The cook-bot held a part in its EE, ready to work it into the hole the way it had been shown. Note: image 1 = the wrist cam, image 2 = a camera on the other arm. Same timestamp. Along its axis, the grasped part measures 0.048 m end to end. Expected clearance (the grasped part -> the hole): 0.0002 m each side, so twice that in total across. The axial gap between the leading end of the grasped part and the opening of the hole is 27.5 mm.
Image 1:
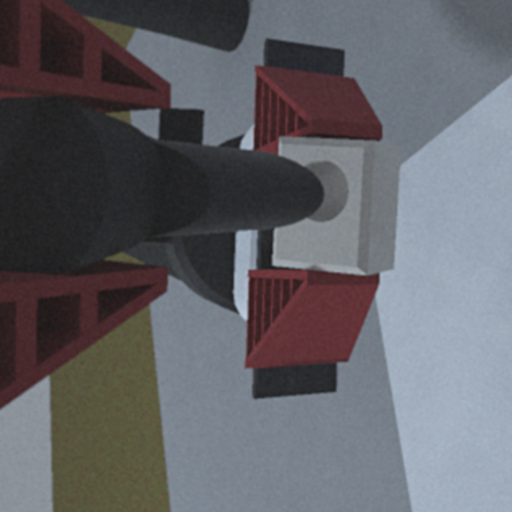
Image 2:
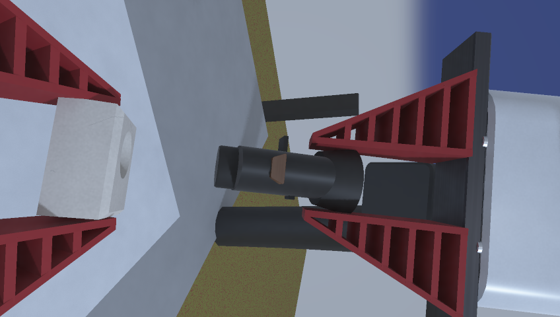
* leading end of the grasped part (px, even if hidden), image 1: (261, 189)
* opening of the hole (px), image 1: (320, 190)
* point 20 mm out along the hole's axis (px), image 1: (268, 189)
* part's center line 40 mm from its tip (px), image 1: (82, 186)
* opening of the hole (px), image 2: (126, 154)
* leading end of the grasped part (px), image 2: (216, 166)
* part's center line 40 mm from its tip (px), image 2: (327, 179)
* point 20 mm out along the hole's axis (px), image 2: (193, 162)
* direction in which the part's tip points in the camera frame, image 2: [-0.96, -0.12, -0.24]
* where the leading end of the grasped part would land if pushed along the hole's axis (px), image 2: (128, 155)
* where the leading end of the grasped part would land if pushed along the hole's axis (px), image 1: (335, 191)
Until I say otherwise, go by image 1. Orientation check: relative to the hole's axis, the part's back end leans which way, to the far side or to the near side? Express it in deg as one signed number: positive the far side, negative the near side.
0
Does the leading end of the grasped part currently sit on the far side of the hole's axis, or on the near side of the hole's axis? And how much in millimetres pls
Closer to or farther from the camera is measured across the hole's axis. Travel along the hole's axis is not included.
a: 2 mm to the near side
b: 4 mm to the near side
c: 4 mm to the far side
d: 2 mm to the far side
b
